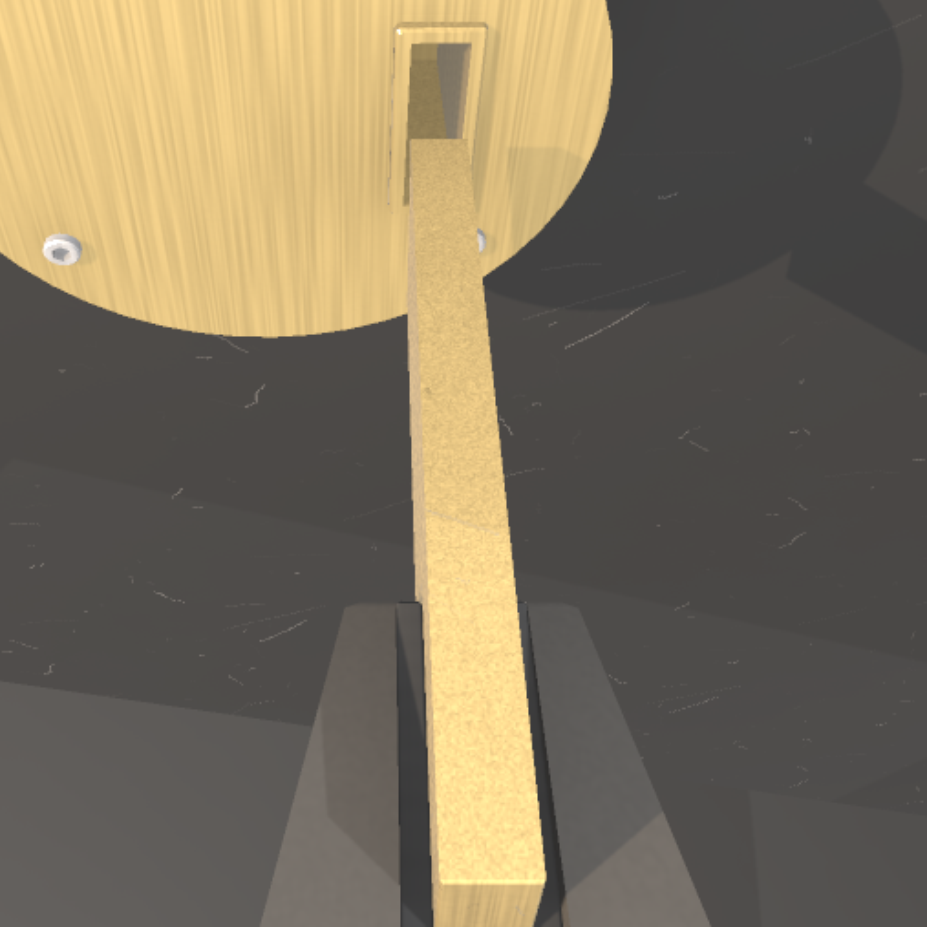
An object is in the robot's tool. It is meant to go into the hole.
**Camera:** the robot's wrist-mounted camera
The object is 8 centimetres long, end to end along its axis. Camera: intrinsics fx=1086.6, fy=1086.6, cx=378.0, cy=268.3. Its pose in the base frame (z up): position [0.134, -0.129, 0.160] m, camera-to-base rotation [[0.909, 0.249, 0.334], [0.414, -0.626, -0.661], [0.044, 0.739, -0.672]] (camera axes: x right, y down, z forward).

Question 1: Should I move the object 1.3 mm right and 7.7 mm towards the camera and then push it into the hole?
No. Tilt the object's back end 6° away from the camera, pivoting on its tip. Then make that move, and slide it straight in.
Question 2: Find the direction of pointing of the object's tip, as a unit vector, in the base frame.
[0.08, -0.08, -0.99]
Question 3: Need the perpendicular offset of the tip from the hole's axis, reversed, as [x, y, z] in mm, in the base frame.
[-2.9, 7.3, 0.0]
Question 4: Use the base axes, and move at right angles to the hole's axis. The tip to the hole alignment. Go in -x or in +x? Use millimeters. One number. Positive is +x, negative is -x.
-2.9
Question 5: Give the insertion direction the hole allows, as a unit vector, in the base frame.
[0.00, 0.00, -1.00]
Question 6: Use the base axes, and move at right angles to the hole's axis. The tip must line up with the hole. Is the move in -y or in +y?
+y
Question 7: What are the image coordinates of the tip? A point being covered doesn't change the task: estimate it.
[435, 223]
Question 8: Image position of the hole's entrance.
[435, 130]
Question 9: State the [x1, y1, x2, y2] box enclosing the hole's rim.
[403, 42, 471, 206]
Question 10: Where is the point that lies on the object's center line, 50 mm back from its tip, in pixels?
[456, 574]
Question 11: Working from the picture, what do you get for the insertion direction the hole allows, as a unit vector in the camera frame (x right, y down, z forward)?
[-0.04, -0.74, 0.67]
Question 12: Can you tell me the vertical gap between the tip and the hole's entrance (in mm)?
8.7 mm
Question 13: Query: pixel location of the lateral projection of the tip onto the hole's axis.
[440, 177]
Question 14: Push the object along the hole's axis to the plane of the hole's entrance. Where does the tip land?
[430, 176]
